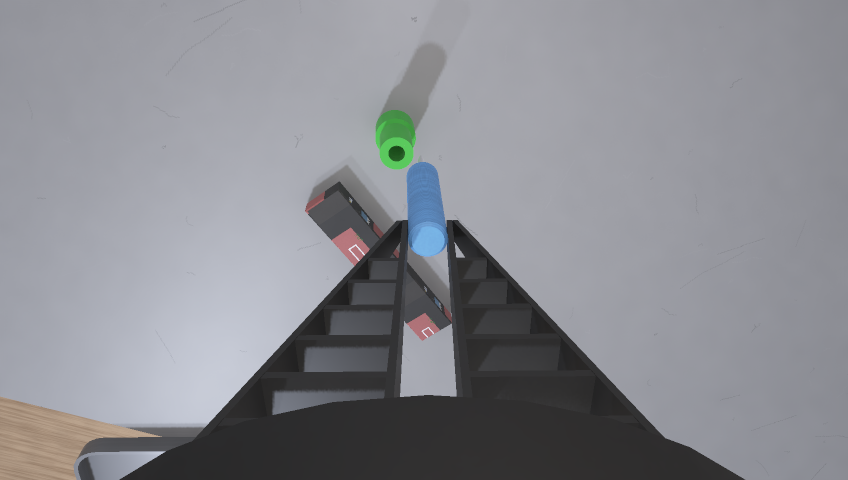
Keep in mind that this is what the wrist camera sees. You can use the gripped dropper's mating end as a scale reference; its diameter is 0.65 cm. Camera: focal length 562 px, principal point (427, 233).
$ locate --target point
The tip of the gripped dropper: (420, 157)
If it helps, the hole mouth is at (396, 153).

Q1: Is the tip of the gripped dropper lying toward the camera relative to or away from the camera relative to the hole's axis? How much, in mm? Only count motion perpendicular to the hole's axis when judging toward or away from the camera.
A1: 6 mm toward
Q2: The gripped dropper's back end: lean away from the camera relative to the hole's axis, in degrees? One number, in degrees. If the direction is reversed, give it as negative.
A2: -1
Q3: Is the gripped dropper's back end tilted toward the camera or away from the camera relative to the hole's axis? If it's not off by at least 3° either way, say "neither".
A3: neither
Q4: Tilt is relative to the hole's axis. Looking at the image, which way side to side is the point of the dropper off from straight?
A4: Right
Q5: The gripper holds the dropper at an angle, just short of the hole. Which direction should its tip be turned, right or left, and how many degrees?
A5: Left, 2 degrees
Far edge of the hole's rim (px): (397, 161)
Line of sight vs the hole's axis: 20°
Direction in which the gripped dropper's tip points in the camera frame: [-0.04, -0.47, 0.88]
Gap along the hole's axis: 24 mm
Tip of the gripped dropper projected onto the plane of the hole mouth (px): (417, 137)
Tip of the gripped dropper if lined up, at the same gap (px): (398, 174)
